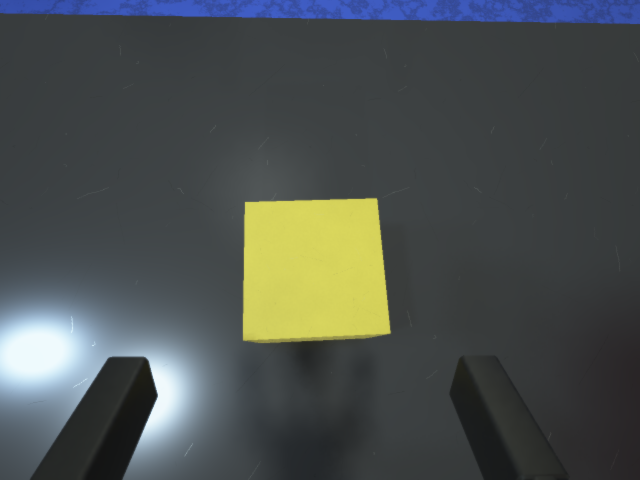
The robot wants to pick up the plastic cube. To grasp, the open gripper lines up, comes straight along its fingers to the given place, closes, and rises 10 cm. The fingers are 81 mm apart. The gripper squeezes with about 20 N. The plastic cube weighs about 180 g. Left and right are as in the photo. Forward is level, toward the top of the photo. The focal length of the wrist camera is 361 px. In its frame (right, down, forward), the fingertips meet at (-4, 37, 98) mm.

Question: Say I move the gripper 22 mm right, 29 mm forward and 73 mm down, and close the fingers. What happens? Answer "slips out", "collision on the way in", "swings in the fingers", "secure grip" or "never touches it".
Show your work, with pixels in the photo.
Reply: Open fingertips: (268, 301) and (433, 302)
Their height above the table: 27 mm
Way in: a finger hits the plastic cube at (243, 339).
Answer: collision on the way in

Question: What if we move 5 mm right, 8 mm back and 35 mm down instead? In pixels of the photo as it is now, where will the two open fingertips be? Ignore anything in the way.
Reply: (205, 393) and (432, 392)

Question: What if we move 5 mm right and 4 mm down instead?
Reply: (178, 376) and (466, 374)

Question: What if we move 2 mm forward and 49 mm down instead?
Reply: (204, 364) and (405, 363)

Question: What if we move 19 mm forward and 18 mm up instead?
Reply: (134, 298) and (473, 298)

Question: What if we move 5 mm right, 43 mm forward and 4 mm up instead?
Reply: (186, 221) and (459, 224)

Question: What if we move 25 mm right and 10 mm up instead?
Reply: (243, 379) and (567, 378)

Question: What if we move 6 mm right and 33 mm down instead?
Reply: (208, 370) and (434, 369)
